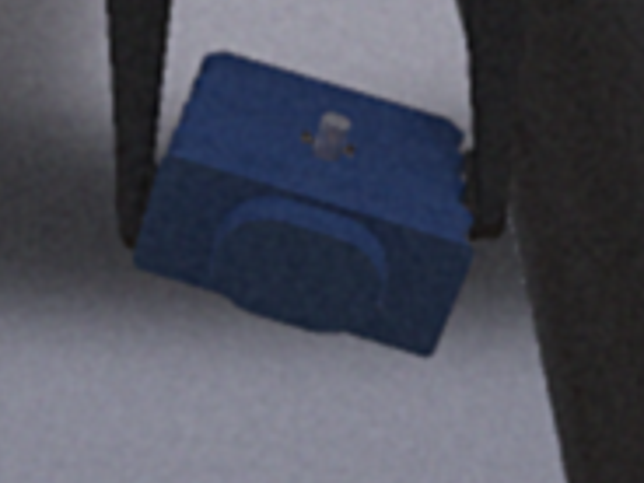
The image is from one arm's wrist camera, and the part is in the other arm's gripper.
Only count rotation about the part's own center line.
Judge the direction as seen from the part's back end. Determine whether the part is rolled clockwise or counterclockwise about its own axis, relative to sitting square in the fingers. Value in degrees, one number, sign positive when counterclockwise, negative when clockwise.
21
